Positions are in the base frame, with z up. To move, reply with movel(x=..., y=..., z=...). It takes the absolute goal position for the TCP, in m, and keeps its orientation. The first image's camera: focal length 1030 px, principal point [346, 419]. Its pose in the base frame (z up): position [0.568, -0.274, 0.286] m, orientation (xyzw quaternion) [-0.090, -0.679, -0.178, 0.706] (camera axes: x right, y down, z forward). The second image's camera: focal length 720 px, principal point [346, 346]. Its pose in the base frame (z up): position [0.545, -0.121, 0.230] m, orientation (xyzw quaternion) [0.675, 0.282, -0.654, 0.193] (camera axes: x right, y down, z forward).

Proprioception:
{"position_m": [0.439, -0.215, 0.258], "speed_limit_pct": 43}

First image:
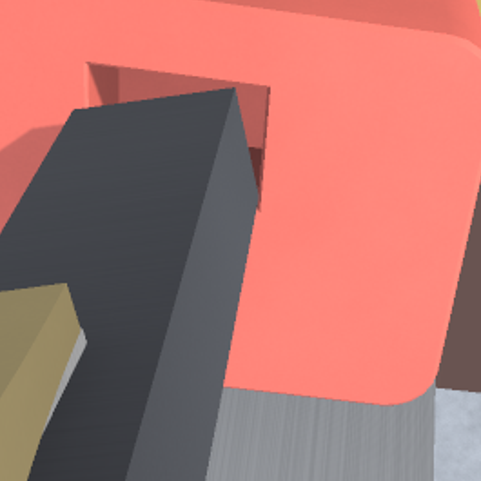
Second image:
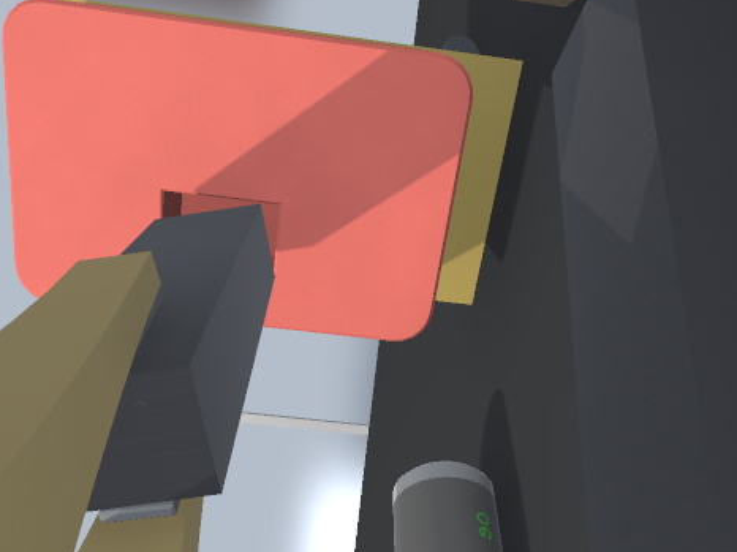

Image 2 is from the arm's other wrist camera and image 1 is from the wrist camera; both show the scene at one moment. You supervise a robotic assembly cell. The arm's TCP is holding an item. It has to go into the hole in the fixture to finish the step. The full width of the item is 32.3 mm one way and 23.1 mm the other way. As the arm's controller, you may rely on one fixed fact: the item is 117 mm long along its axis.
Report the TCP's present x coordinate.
0.439 m

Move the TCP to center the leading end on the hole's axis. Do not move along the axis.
movel(x=0.439, y=-0.215, z=0.258)
